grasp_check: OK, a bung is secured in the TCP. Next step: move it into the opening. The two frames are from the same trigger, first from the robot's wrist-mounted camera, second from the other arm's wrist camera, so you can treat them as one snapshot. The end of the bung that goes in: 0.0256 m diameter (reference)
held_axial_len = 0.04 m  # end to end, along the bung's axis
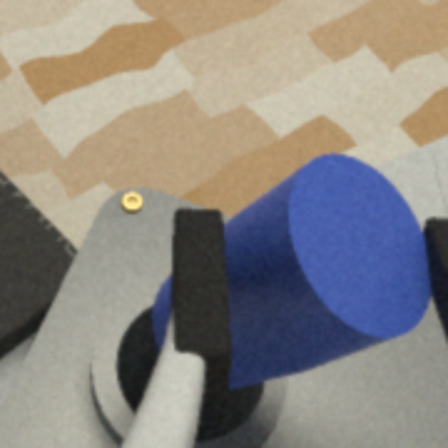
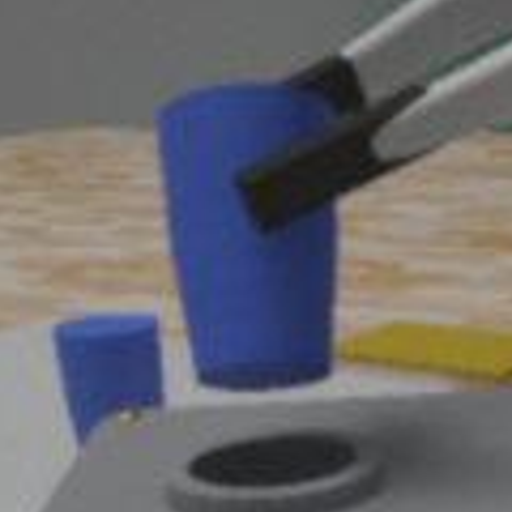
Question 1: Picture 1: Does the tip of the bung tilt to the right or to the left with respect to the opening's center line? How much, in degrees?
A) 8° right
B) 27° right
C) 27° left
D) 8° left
C

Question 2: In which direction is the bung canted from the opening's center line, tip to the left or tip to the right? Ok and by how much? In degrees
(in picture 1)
27° left
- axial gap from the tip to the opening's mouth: 13.2 mm
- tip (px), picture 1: (204, 327)
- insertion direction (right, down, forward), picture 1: [-0.18, 0.73, 0.66]
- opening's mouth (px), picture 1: (191, 365)
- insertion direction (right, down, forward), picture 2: [0.05, 0.92, 0.39]
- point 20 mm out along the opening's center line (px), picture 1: (210, 306)
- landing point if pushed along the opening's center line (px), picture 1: (192, 365)
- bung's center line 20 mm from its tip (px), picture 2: (254, 247)
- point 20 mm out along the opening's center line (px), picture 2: (260, 332)

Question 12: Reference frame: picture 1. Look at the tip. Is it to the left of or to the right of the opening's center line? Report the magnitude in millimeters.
0.2 mm right
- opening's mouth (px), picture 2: (272, 460)
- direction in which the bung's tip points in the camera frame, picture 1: [-0.60, 0.52, 0.61]
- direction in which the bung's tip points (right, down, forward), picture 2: [0.08, 0.99, -0.06]
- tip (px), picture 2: (264, 377)
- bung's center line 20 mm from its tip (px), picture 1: (278, 287)
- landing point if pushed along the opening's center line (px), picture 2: (272, 460)
